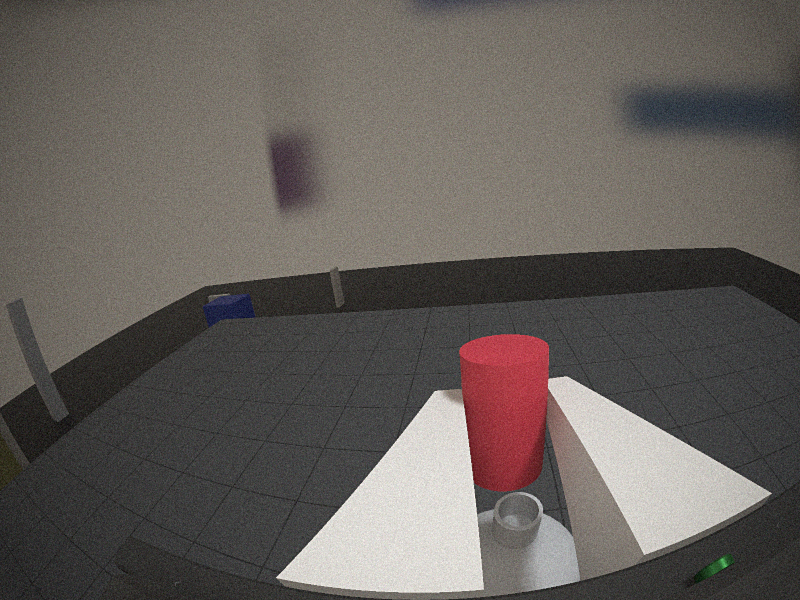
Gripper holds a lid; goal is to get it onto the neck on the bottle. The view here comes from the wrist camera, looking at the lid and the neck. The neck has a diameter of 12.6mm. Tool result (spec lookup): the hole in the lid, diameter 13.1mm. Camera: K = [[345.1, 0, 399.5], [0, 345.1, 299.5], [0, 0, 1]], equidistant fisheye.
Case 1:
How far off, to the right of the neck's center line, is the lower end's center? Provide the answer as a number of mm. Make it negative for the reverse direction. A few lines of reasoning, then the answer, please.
Lower end at [504, 466], neck at [518, 510]
Gap along the axis ≈ 14.7 mm
Pushed straight on, it lands at [500, 504]
Its miss has a component of 18.5 px to the left
Scale that way ≈ 3.9 px/mm
Offset = 18.5 / 3.9 = 4.7 mm
Final answer: -4.7
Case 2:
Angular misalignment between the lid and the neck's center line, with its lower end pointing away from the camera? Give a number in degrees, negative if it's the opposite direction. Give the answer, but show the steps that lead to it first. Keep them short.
If it were straight, the lid would be seen about 43° from end-on
It's seen about 51° from end-on
Its back end leans 51 - 43 = 8° further from the camera, so its lower end points nearer to the camera
Final answer: -8
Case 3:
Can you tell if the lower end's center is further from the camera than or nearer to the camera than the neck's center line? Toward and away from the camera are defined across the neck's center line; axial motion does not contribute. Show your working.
Lower end at [504, 466], neck at [518, 510]
Gap along the axis ≈ 14.7 mm
Pushed straight on, it lands at [500, 504]
Its miss has a component of 4.7 px further from the camera
Scale that way ≈ 3.04 px/mm
Offset = 4.7 / 3.04 = 1.5 mm
Final answer: Further
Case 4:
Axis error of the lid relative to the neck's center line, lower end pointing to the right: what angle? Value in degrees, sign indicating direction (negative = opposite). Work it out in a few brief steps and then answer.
Lower end at [504, 466]
20 mm back along its center line: [505, 390]
If it were straight, that would be at [507, 397]
The difference has a component of 3.6 px to the left
At about 4.94 px/mm, that's 3.6 / 4.94 = 0.7 mm
Its back end leans asin(0.7 / 20) = 2° that way, so its lower end points to the right
Final answer: 2
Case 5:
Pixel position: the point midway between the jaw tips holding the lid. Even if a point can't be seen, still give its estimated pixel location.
[502, 392]
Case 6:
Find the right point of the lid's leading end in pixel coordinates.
[542, 467]
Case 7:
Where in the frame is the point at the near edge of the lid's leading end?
[500, 492]
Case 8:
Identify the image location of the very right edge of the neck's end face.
[543, 510]
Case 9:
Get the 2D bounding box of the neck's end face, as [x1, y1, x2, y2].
[493, 491, 543, 529]
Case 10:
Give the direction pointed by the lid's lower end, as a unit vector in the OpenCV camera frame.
[0.12, 0.98, 0.18]
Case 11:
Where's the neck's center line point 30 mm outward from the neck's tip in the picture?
[529, 421]
